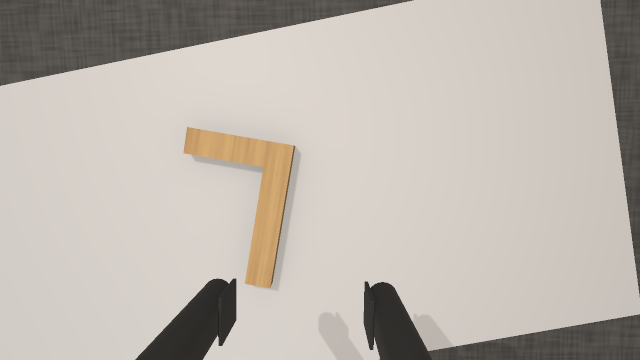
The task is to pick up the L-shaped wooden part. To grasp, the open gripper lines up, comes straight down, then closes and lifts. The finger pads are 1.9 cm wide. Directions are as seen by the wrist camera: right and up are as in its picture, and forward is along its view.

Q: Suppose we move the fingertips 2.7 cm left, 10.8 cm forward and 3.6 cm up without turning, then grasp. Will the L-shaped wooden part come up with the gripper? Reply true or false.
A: true

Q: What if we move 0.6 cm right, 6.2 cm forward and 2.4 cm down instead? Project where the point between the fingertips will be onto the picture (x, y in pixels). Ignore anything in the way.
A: (315, 301)

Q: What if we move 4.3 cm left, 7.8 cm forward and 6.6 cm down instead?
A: (243, 355)
